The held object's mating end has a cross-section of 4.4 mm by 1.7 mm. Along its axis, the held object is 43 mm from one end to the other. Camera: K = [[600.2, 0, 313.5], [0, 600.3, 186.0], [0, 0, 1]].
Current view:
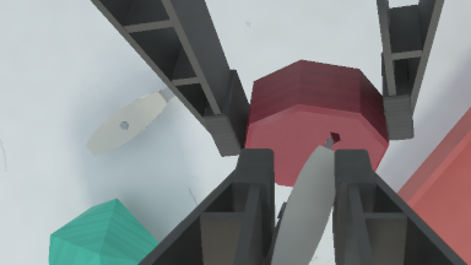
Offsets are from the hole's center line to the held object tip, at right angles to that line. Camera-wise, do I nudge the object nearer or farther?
farther

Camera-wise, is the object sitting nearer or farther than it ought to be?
nearer

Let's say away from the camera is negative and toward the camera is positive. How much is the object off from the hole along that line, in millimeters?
+19 mm

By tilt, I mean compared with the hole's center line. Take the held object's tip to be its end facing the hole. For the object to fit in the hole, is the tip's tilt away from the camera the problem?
Yes

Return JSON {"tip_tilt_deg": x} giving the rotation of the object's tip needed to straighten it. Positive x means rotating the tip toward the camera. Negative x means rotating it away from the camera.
{"tip_tilt_deg": 12.5}

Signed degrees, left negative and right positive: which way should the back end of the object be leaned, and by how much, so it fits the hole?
+12.2°

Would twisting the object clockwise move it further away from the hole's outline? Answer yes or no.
Yes

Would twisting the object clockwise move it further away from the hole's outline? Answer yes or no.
Yes

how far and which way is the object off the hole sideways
2 mm left

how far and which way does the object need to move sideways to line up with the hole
2 mm right

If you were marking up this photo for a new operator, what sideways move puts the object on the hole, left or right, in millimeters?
Right, 2 mm
